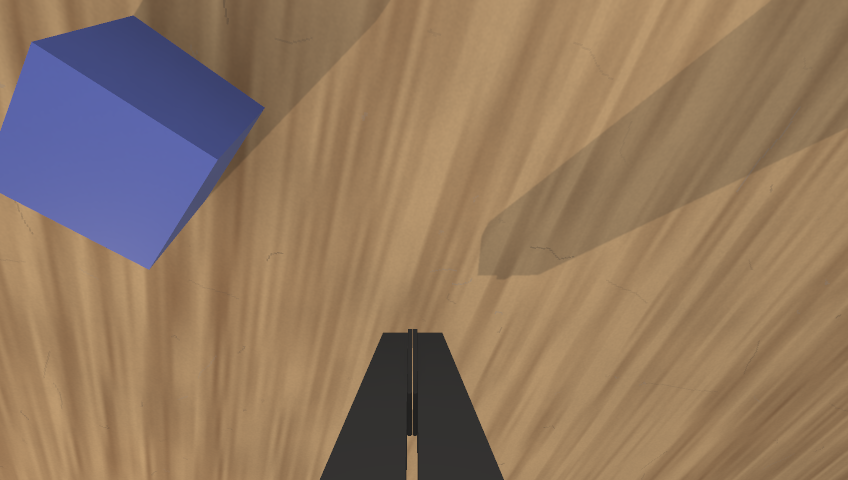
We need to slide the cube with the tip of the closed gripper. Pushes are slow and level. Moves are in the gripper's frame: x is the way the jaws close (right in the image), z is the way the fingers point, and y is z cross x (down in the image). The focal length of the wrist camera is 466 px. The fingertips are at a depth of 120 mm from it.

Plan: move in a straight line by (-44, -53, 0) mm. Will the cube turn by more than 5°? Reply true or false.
true
